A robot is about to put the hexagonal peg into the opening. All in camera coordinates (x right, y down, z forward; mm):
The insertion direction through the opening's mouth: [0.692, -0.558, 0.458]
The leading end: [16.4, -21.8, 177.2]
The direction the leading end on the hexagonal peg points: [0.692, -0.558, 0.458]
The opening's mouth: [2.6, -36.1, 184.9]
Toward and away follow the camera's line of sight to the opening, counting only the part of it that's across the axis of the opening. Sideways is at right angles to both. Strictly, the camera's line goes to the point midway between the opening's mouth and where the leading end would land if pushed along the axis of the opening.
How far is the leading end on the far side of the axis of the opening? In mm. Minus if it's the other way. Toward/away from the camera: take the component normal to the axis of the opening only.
-9.8
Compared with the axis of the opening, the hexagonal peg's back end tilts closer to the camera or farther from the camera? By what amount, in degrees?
0.0 degrees
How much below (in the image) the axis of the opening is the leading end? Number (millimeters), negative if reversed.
18.8
